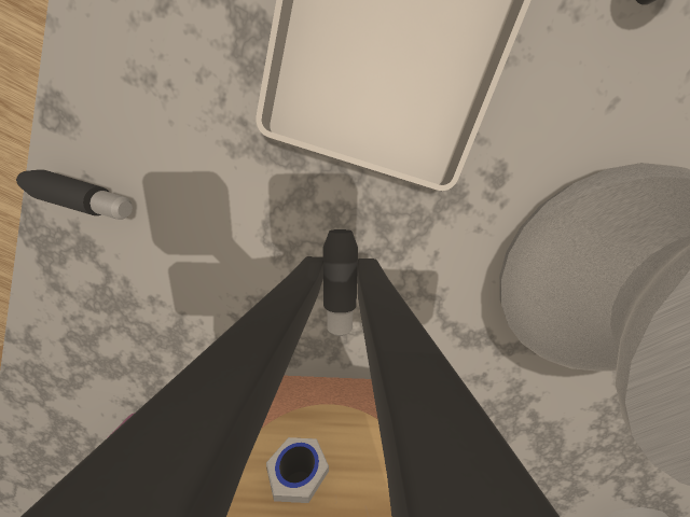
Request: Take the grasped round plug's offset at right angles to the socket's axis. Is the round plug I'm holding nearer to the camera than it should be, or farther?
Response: It's farther than it should be.

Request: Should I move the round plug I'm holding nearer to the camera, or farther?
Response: I should move it nearer.

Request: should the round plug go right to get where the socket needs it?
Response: no

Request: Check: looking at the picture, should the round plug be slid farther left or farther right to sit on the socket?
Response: Farther left

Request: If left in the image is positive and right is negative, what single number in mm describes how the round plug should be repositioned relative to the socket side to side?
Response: +18.3 mm
